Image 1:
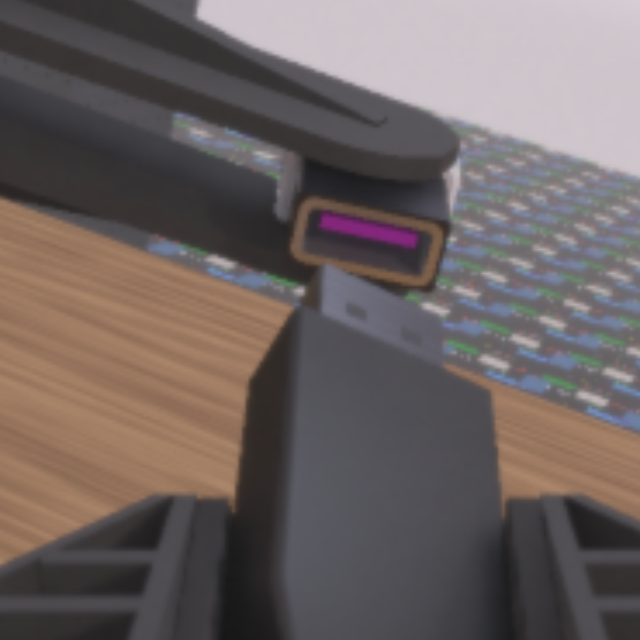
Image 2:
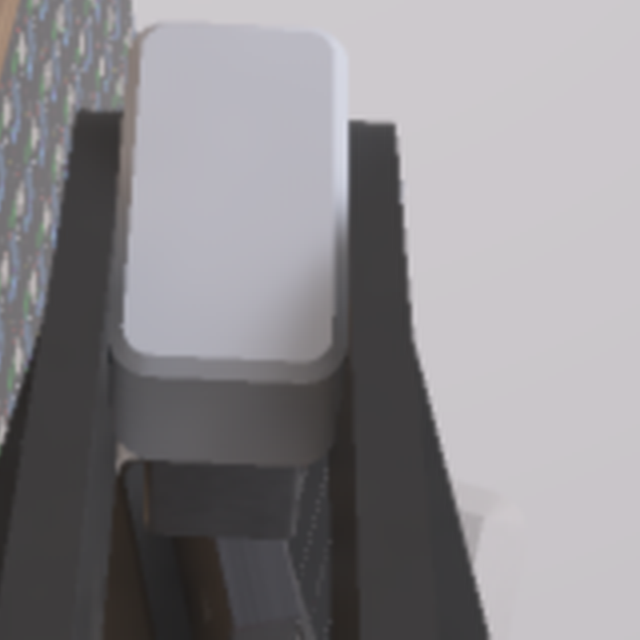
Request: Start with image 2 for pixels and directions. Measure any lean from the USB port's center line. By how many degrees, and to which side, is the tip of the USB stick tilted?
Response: 8° to the right

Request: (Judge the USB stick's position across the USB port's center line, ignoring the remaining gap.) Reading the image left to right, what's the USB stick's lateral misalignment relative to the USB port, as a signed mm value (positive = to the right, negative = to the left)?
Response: +1.5 mm

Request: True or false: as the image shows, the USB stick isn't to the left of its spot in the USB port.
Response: True

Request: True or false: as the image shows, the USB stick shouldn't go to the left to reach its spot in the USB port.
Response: False
